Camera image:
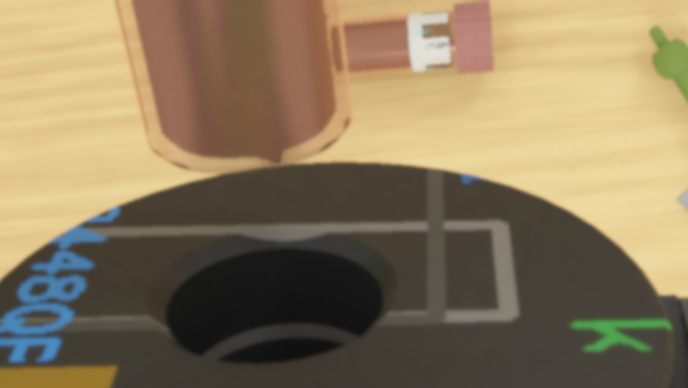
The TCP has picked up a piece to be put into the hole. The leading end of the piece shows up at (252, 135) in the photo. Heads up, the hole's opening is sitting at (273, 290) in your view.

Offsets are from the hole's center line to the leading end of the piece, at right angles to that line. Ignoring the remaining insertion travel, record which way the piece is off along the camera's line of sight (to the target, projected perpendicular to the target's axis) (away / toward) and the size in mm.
Away, 6 mm
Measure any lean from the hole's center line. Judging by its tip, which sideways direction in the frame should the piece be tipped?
Left
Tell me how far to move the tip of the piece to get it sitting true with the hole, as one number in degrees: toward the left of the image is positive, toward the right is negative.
2.4°
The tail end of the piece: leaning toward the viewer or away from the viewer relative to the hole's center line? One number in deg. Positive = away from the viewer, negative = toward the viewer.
2.9
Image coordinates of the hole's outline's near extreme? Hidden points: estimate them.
(281, 352)
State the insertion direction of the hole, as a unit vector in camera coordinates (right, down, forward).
[0.02, 0.77, 0.63]
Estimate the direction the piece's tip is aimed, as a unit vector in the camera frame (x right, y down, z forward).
[0.07, 0.80, 0.60]
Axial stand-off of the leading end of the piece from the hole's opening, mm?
12 mm
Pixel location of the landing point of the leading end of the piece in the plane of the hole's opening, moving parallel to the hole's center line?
(268, 254)
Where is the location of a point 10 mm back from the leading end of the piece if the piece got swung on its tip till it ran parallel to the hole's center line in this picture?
(237, 18)
